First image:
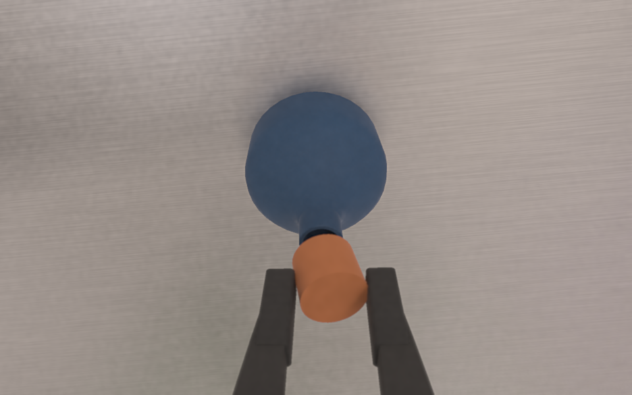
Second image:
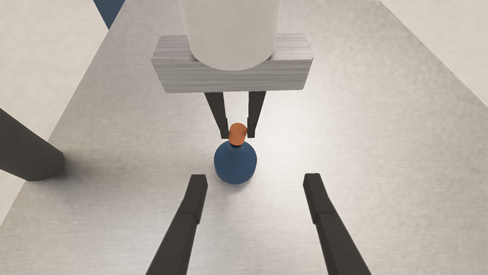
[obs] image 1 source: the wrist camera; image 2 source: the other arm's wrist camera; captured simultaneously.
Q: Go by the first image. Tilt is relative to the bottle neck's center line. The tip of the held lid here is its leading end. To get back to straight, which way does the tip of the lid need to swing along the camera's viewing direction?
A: Toward the camera

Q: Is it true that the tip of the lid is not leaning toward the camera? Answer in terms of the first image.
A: Yes

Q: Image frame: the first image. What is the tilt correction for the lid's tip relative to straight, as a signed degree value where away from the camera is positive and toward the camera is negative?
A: -3.2°

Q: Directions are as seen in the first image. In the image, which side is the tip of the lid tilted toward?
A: Left

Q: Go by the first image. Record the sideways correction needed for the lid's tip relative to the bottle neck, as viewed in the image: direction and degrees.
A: Right, 8.6°

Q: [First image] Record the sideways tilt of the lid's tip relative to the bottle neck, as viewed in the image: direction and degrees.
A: Left, 8.6°

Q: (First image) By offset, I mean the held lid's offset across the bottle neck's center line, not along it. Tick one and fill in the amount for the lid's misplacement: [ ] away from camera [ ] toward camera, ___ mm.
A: Toward camera, 1 mm
